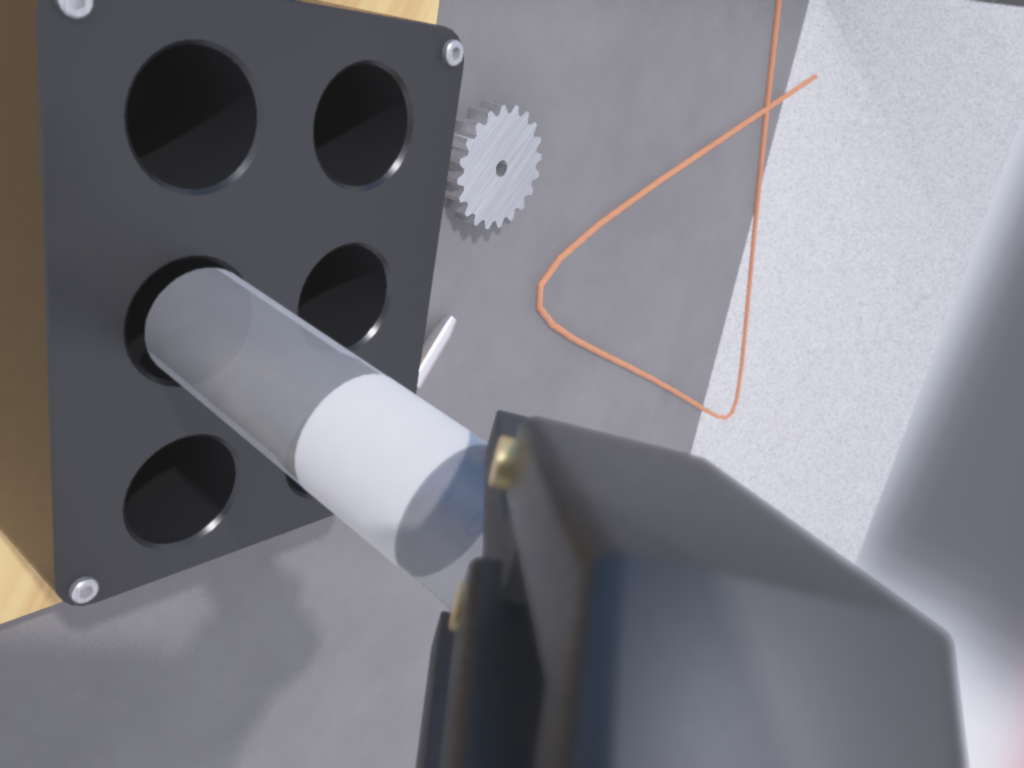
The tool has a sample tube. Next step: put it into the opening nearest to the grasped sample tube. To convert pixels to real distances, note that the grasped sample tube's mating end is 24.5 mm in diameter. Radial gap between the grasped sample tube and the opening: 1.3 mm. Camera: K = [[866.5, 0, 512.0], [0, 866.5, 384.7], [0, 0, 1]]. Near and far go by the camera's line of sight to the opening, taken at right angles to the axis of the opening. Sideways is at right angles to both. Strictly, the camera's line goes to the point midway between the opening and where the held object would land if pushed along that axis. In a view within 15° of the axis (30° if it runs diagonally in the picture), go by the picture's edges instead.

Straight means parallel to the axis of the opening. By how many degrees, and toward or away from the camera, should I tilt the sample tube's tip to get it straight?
2 degrees, away from the camera.
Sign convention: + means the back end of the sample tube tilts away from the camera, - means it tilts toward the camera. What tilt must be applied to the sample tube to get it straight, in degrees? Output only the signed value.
-2
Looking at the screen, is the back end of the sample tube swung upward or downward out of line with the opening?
downward
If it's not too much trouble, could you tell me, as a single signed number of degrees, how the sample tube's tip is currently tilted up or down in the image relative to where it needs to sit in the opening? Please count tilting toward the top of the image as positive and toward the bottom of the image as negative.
+3°
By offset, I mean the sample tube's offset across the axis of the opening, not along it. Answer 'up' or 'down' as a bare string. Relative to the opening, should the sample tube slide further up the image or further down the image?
down
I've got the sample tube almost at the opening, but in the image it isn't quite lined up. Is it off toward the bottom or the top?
top
